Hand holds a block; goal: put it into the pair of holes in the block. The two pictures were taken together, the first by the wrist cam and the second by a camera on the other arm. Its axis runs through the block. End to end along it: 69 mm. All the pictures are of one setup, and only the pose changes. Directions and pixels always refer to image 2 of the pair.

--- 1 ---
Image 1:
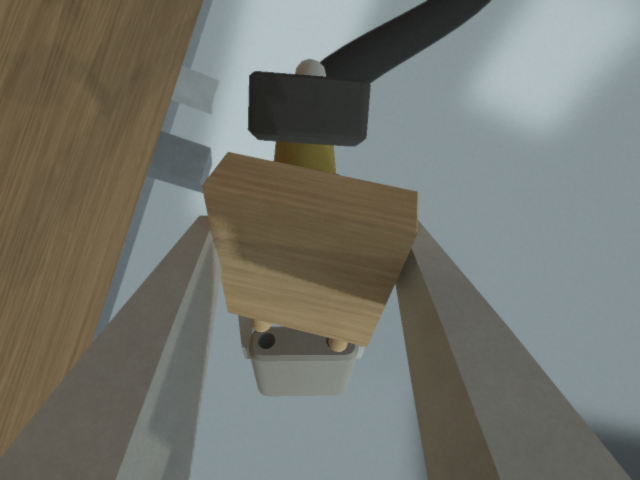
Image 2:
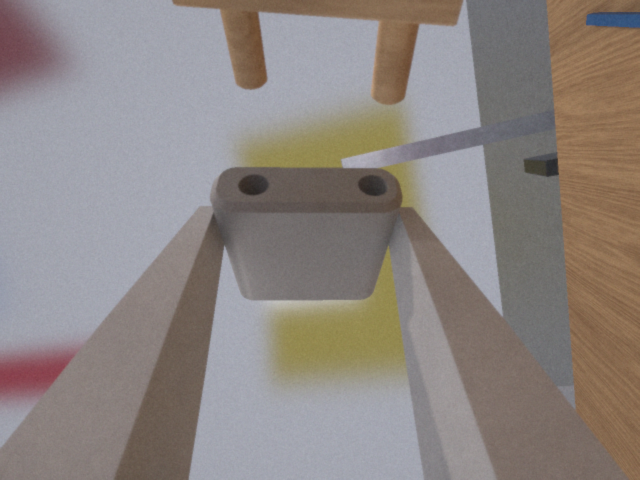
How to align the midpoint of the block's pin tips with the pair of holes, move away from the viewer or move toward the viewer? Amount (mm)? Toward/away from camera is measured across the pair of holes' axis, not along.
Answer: 7.2 mm toward
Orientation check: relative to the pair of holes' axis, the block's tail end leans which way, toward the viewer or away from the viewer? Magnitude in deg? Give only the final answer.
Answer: 0°
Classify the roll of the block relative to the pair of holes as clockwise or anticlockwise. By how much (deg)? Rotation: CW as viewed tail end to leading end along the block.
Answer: 14° clockwise
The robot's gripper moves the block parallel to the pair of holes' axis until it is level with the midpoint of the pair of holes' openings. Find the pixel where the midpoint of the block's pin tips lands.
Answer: (315,165)
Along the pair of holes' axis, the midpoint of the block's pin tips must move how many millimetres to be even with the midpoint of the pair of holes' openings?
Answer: 20.3 mm

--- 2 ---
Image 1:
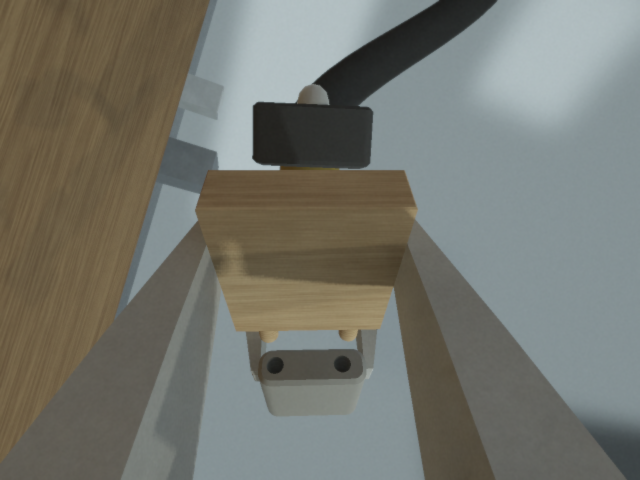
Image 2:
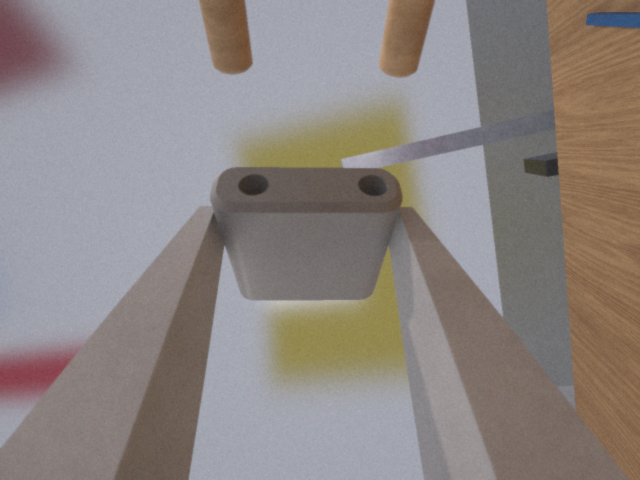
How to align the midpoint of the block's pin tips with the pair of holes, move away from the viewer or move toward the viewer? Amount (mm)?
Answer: 0.0 mm
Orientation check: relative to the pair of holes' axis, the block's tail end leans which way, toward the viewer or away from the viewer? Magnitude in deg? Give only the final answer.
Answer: 0°
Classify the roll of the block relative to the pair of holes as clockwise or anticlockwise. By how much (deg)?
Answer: 0°
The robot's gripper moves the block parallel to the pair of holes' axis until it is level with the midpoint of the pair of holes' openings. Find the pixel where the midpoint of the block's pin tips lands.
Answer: (313,184)
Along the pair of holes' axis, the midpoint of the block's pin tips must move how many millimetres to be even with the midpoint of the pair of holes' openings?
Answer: 28.1 mm
